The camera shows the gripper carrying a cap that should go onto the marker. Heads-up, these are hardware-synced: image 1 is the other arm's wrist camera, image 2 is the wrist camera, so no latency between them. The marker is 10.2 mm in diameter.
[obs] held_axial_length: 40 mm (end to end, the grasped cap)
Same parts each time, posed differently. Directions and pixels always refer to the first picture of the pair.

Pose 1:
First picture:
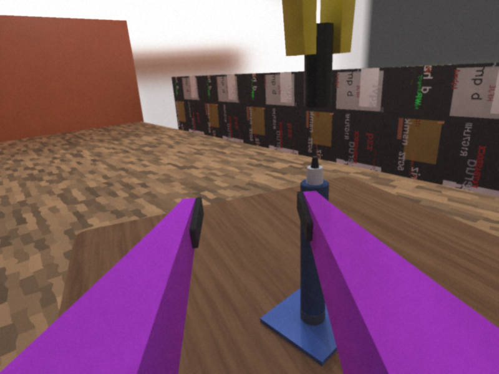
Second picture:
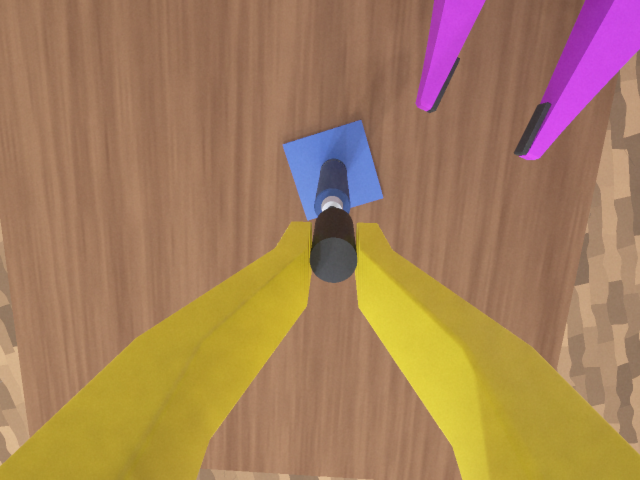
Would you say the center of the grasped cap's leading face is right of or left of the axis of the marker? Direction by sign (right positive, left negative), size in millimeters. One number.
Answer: 0.9
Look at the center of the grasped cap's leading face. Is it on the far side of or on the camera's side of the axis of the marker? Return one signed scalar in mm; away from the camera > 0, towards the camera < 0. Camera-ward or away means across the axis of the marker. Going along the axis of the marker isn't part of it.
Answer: -2.9
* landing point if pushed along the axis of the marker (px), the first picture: (316,158)

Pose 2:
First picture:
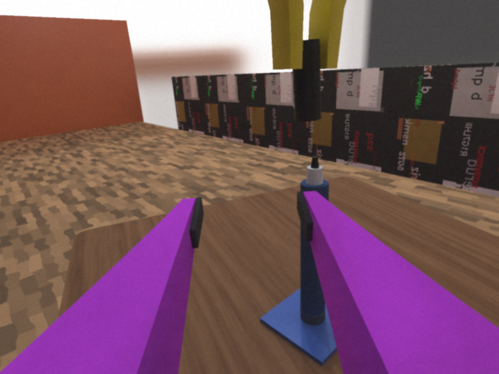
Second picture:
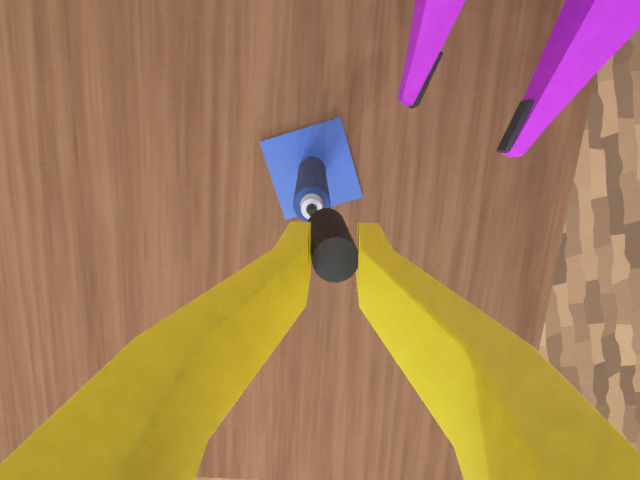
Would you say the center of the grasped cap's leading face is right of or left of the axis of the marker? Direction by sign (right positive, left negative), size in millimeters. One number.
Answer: -4.3
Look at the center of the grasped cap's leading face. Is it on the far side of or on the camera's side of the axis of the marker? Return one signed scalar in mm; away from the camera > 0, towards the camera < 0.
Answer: -3.3
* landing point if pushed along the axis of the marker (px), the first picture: (307,158)
